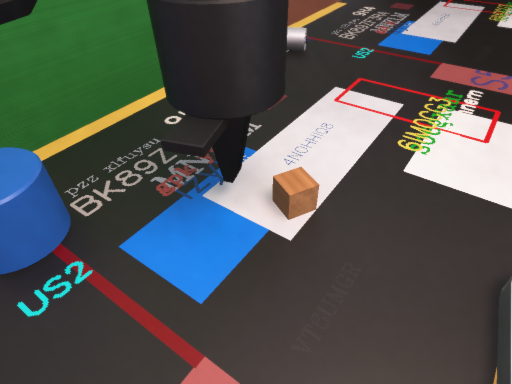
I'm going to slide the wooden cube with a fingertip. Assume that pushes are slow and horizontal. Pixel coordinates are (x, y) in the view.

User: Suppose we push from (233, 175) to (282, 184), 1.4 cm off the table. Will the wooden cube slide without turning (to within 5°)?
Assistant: Yes.
